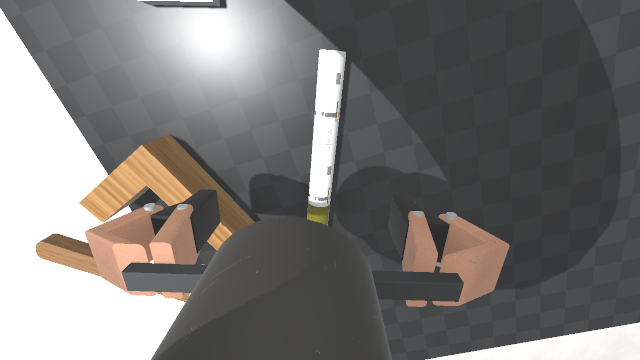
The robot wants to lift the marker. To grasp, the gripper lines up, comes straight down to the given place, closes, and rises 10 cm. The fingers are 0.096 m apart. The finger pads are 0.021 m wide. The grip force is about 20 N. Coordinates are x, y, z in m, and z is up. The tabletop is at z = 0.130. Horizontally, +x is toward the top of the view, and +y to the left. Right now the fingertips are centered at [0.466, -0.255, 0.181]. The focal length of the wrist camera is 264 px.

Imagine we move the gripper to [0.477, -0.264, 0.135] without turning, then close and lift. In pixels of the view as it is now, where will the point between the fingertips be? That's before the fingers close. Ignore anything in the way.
[321, 165]

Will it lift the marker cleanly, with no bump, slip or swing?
Yes.

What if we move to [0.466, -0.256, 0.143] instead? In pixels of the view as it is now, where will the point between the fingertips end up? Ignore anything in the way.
[309, 182]
